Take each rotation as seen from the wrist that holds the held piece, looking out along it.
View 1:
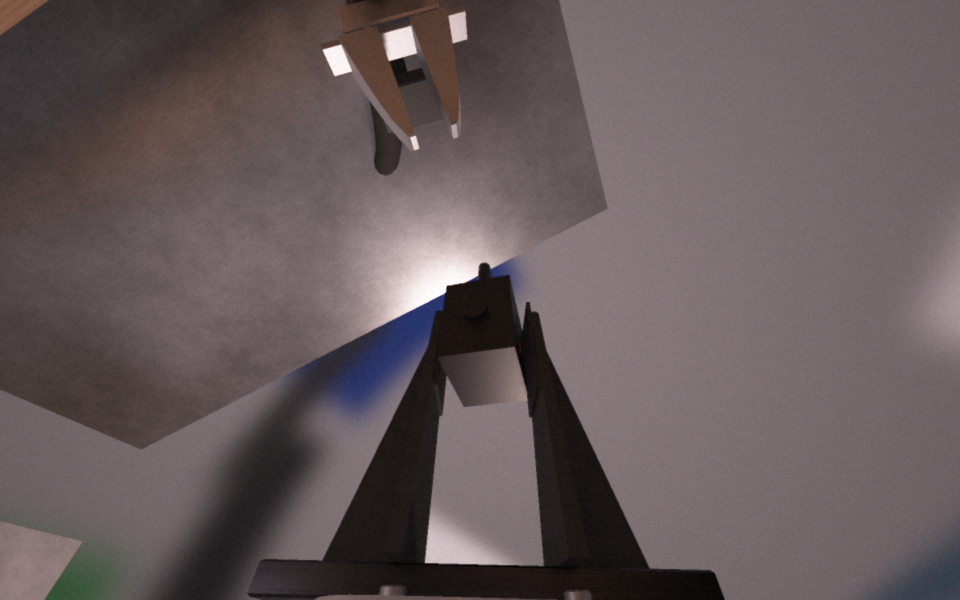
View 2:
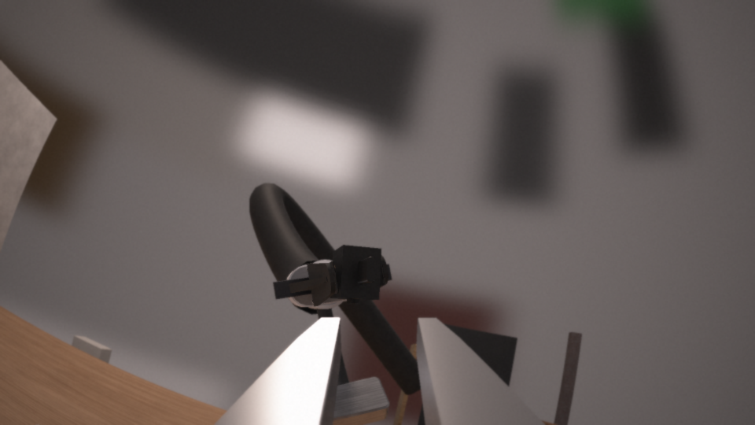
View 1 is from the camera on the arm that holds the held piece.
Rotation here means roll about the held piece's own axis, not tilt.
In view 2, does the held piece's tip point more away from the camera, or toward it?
toward
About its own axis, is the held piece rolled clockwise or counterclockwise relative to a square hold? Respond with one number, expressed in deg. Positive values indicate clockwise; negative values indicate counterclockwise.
-13
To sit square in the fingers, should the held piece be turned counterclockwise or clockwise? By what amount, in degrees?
clockwise, 13°
